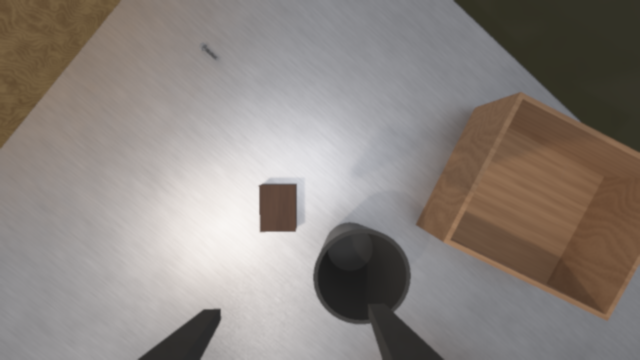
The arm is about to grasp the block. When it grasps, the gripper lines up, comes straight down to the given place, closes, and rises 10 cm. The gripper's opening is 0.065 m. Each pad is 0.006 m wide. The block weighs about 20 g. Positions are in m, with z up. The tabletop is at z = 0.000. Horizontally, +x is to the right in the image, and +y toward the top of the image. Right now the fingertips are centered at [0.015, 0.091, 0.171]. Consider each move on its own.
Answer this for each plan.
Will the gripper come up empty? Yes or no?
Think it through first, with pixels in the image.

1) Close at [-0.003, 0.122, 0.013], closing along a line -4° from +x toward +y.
Open fingertips: [255, 194] and [320, 199]
Their height above the table: 0.013 m
Way in: clear.
The fingers overlap it by 0.007 m from their tips.
Width at the pads: 0.035 m
Once gripped, the pads press on it head-on.
Weight: about 20 g
Center of mass: [278, 207], 0.011 m horizontally from the middle of where it's gripped
The pads can hold that.
Answer: No

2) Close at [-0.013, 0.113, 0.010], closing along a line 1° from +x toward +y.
Open fingertips: [246, 206] and [309, 204]
Their height above the table: 0.010 m
Way in: clear.
The fingers overlap it by 0.011 m from their tips.
Width at the pads: 0.035 m
Once gripped, the pads press on it head-on.
Weight: about 20 g
Center of mass: [278, 207], 0.002 m horizontally from the middle of where it's gripped
The pads can hold that.
Answer: No
